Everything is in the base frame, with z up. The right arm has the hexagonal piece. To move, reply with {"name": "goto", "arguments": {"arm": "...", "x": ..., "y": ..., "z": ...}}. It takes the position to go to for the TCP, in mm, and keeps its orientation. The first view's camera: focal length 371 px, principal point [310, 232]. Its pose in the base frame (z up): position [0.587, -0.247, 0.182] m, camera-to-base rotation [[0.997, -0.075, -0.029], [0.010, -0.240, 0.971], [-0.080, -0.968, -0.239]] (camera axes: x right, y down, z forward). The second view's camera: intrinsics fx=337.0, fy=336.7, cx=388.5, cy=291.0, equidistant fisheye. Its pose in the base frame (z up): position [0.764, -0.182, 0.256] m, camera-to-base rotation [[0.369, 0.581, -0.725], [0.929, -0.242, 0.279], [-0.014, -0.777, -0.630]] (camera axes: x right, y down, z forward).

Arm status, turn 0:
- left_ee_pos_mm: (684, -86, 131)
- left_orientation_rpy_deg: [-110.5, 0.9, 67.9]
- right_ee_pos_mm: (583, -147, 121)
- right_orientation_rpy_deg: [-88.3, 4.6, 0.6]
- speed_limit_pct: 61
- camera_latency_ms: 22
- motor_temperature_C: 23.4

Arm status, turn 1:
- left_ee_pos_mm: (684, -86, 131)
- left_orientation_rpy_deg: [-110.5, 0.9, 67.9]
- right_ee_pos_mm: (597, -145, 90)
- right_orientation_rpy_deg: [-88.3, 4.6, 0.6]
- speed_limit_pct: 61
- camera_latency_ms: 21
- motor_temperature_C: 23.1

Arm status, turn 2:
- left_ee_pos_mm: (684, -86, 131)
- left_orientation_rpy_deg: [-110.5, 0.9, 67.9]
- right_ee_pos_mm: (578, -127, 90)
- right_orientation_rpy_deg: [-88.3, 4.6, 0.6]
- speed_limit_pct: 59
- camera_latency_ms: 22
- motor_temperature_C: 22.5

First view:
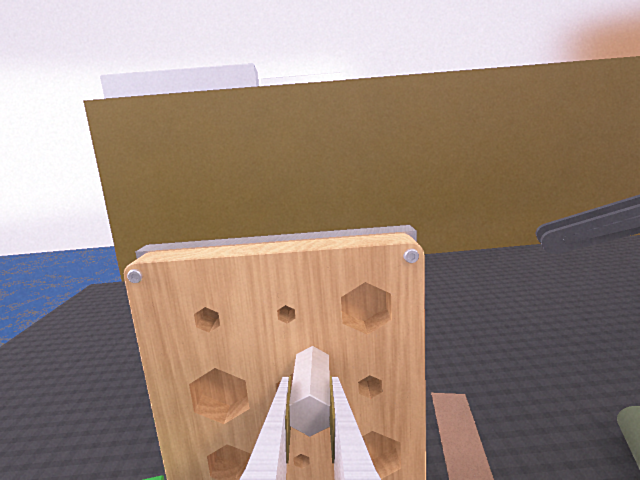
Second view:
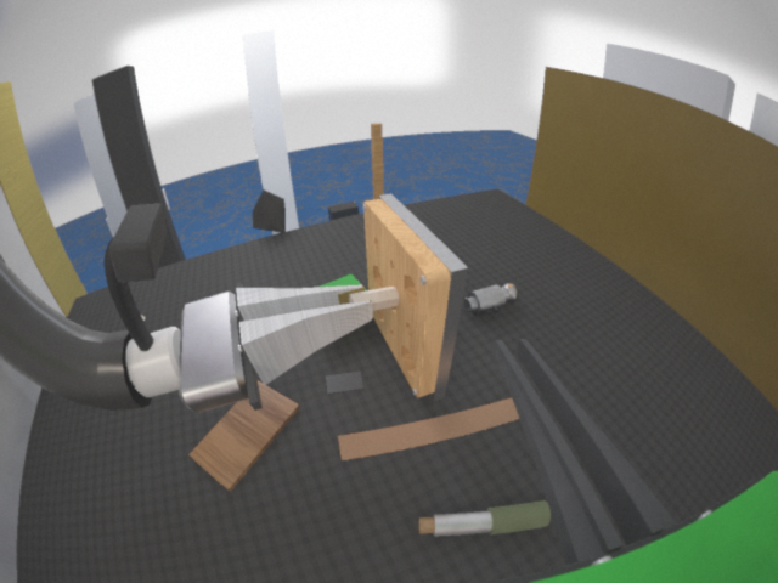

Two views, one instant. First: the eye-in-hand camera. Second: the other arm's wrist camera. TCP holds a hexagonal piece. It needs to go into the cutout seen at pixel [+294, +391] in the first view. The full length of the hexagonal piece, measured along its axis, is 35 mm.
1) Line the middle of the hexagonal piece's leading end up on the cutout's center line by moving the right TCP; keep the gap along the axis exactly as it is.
{"name": "goto", "arguments": {"arm": "right", "x": 569, "y": -127, "z": 76}}
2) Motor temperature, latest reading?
22.5 C
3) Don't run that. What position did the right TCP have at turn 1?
(597, -145, 90)
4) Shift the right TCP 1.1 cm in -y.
{"name": "goto", "arguments": {"arm": "right", "x": 578, "y": -138, "z": 90}}
